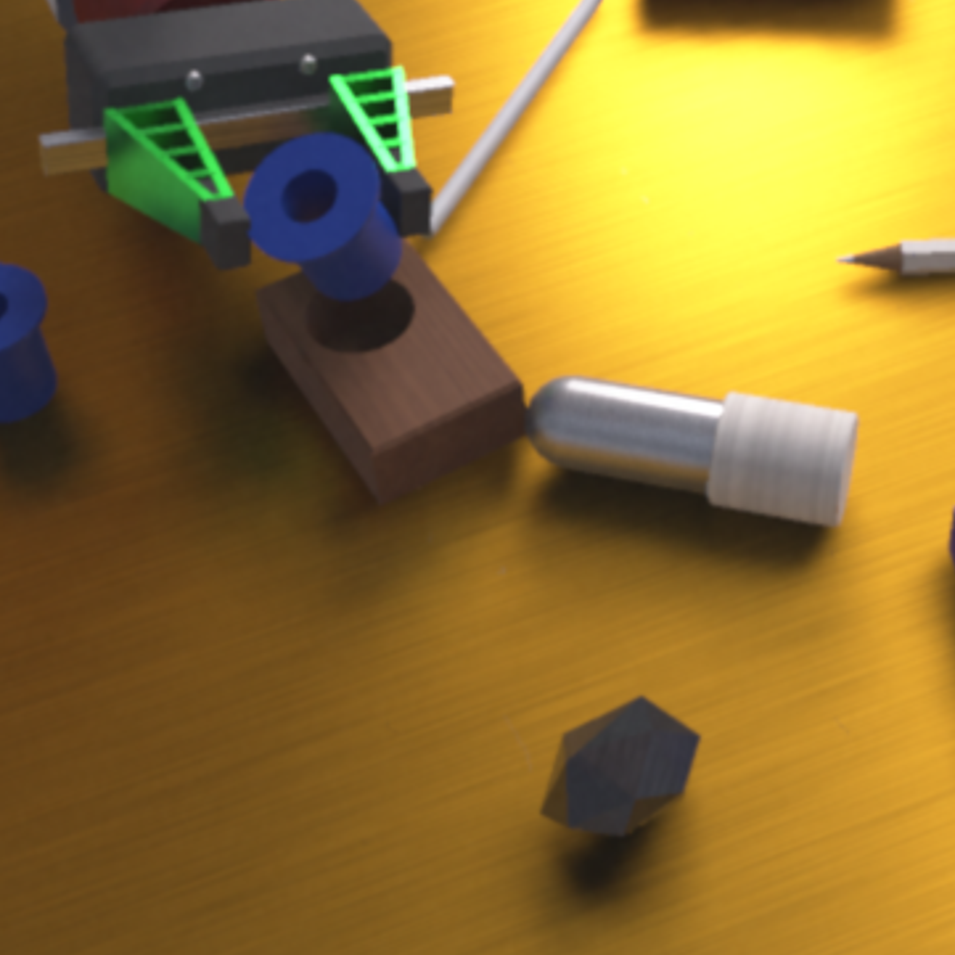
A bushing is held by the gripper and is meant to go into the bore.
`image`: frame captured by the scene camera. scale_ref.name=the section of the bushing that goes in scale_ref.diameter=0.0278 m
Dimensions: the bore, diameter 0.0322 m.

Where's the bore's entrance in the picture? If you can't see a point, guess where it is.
(359, 312)
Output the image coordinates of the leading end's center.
(354, 254)
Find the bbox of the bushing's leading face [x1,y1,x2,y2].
[308, 210, 402, 299]
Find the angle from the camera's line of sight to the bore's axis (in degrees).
45
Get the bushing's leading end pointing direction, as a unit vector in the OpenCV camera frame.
[0.29, 0.40, 0.87]
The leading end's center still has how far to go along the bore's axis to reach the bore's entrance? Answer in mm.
29.9 mm
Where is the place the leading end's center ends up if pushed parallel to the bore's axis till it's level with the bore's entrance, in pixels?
(368, 329)
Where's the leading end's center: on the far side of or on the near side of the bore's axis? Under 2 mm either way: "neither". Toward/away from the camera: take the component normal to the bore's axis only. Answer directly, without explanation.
near side
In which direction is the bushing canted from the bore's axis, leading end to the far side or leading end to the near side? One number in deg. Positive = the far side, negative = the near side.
+15
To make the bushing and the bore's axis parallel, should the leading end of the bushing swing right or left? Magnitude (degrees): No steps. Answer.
15 deg left
